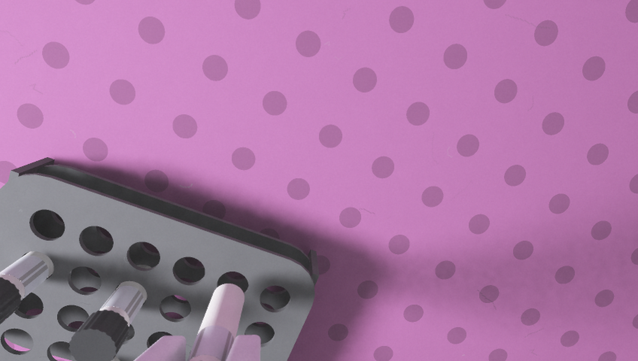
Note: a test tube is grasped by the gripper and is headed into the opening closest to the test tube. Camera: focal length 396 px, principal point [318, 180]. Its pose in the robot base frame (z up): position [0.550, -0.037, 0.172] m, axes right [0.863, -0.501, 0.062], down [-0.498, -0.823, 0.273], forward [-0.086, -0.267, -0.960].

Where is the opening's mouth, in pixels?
[232, 285]
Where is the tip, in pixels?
[229, 296]
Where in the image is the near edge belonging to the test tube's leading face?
[232, 284]
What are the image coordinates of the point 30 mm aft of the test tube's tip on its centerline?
[213, 346]
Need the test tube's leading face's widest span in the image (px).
28 px
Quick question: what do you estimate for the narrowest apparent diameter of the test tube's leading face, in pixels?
25 px
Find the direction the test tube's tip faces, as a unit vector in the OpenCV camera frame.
[-0.06, -0.24, 0.97]
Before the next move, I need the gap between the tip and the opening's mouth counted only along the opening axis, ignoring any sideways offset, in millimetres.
10 mm
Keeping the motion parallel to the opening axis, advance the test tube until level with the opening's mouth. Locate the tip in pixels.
[232, 283]
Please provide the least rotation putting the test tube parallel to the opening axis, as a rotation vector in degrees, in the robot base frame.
[2, -1, 0]
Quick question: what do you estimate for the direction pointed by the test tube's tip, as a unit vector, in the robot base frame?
[-0.02, -0.03, -1.00]
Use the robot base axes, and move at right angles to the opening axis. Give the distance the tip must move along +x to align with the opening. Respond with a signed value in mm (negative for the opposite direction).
-1
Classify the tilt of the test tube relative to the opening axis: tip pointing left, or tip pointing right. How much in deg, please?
Right, 0.8°
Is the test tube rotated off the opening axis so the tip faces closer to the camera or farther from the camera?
Farther
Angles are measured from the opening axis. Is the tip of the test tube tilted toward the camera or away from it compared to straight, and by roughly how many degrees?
Away from the camera, 2.0°
